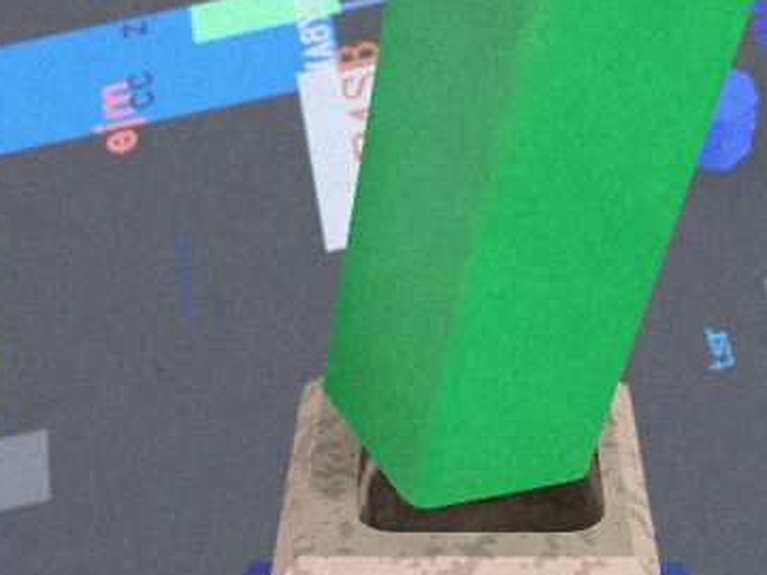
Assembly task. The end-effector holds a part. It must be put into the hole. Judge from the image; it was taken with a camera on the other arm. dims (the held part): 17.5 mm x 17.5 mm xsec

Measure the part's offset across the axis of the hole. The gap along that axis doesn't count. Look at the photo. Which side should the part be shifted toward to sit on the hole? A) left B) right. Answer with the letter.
B

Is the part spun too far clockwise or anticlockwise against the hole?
anticlockwise

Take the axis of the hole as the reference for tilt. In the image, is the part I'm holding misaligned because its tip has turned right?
No

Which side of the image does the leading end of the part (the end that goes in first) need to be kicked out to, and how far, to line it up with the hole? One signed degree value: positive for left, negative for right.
-12°

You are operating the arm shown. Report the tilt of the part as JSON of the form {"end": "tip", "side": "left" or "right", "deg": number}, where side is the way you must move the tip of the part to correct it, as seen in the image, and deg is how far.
{"end": "tip", "side": "right", "deg": 12}
